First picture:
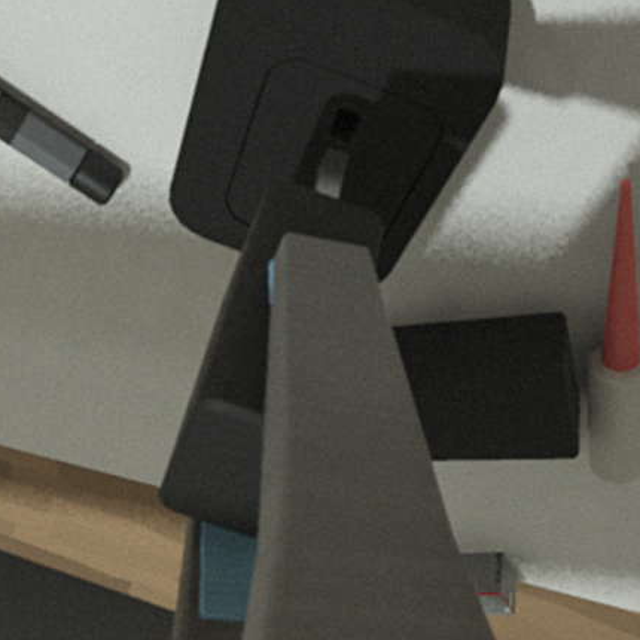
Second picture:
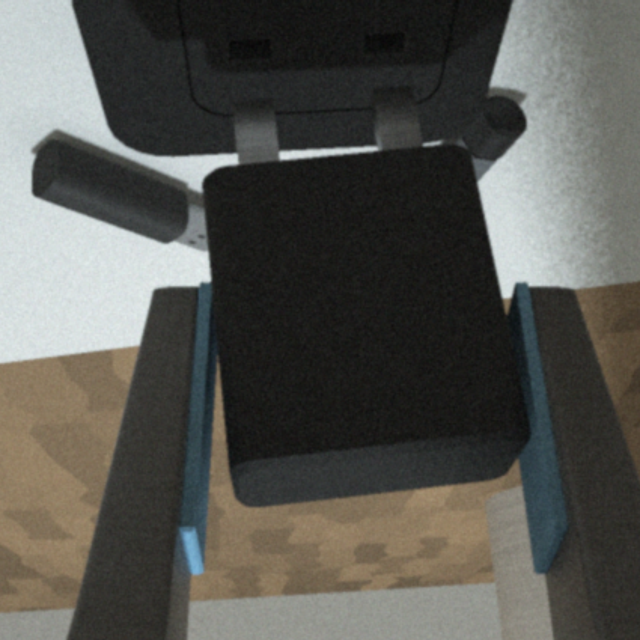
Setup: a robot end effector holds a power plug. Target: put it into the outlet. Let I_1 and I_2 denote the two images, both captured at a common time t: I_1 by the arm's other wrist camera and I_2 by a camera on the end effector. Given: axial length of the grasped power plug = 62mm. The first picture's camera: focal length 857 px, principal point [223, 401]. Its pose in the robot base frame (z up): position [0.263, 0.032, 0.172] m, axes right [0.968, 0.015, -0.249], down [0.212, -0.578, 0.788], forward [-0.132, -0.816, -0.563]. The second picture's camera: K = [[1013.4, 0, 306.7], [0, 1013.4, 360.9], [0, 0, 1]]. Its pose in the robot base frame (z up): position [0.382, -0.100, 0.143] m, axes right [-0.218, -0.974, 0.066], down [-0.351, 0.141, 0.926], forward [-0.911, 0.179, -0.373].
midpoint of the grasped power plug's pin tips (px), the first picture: [314, 202]
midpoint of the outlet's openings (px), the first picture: [325, 170]
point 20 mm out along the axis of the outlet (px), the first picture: [305, 239]
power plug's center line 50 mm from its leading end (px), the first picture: [253, 417]
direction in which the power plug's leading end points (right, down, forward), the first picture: [0.25, -0.82, 0.52]
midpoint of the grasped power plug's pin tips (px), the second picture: [321, 100]
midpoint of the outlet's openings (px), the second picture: [317, 48]
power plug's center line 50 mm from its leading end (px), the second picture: [366, 393]
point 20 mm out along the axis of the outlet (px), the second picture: [326, 153]
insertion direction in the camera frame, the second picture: [-0.07, -0.93, 0.37]
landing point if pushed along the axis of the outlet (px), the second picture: [317, 49]
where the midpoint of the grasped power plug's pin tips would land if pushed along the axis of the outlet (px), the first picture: [324, 169]
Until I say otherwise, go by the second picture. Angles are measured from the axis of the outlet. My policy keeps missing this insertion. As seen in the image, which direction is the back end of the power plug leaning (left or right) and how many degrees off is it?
Right, 3.2 degrees
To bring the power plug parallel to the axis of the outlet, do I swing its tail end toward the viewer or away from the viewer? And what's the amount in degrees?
away, 0.3°
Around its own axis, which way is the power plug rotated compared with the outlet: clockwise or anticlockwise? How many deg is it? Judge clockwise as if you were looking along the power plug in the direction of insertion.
0.0°
